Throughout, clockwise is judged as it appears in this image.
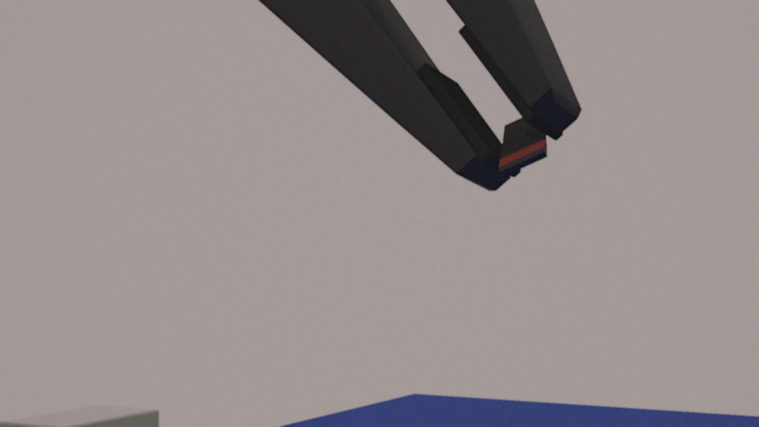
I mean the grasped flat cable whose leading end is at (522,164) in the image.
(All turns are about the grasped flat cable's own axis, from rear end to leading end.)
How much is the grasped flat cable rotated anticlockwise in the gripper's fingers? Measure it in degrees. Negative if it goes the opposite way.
-17

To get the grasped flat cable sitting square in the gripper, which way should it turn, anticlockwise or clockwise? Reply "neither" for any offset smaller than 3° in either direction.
Anticlockwise

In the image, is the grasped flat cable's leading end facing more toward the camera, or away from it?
Toward
